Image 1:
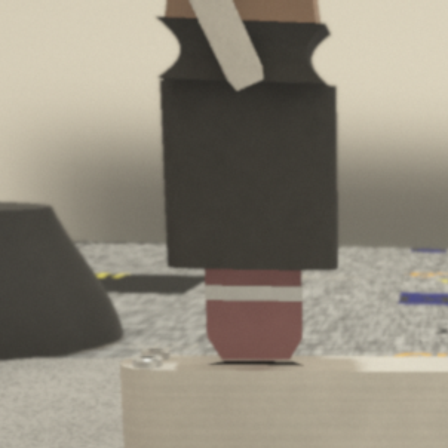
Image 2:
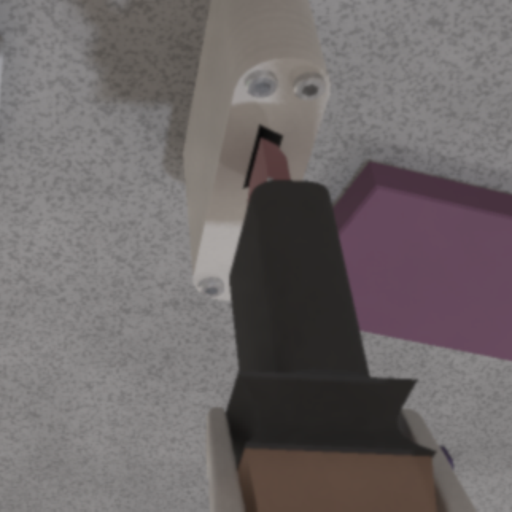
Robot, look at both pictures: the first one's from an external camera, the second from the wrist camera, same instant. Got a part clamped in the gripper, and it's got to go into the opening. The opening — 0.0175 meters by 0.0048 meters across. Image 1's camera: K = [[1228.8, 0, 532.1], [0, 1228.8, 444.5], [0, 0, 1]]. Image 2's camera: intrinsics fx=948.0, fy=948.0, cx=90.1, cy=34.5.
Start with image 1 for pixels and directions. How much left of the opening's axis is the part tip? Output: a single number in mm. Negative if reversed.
0
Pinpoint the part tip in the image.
[256, 358]
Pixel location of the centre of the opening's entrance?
[257, 362]
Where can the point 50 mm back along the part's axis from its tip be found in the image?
[249, 74]
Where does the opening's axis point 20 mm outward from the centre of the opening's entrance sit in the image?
[254, 253]
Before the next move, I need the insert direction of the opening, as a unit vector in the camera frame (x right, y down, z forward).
[-0.03, 0.97, 0.24]
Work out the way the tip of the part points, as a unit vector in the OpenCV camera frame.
[-0.03, 0.97, 0.24]
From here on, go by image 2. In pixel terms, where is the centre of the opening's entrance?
[263, 158]
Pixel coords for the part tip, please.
[264, 162]
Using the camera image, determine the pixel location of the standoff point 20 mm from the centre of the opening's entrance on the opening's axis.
[279, 251]
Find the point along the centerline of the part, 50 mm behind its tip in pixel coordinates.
[308, 436]
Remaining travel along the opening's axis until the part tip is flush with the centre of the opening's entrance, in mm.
1 mm
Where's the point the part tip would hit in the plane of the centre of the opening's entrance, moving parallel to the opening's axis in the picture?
[263, 158]
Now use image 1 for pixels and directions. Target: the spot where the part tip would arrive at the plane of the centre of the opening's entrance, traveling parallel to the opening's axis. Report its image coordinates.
[256, 362]
